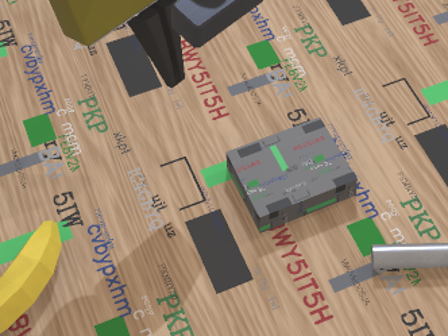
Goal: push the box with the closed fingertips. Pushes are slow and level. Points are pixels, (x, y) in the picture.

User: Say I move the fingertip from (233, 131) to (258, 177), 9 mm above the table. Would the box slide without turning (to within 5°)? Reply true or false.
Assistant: false
